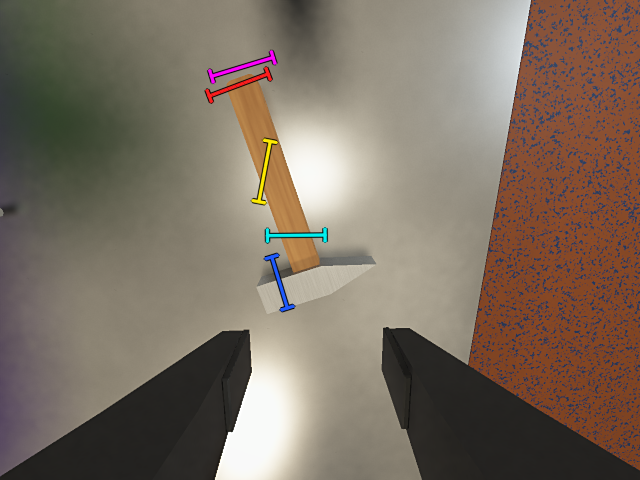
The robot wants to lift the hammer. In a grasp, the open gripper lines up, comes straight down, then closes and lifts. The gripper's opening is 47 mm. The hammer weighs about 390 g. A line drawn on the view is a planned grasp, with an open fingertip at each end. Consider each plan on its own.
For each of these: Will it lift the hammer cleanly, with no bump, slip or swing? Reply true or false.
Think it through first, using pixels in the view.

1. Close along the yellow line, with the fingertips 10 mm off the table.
Open fingertips: (258, 201) and (270, 141)
Way in: a finger hits the hammer at (277, 141).
Answer: false

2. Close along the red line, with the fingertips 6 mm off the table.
Open fingertips: (209, 96) and (268, 73)
Way in: clear.
The fingers overlap it by 12 mm from their tips.
Width at the pads: 21 mm
Once gripped, the pads press on it head-on.
Weight: about 390 g
Center of mass: (304, 271), 149 mm horizontally from the middle of where it's gripped
That's more twist than the pads can resist.
Answer: false
